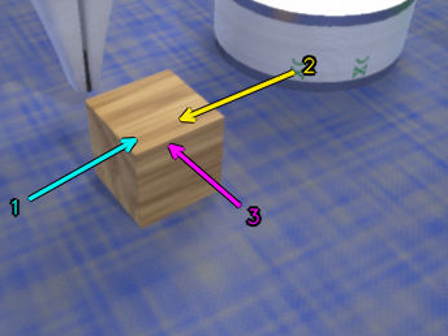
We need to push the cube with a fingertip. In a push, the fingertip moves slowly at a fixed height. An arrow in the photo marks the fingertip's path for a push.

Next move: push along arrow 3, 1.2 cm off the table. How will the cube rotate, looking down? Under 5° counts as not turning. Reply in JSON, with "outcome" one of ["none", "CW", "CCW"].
{"outcome": "CCW"}
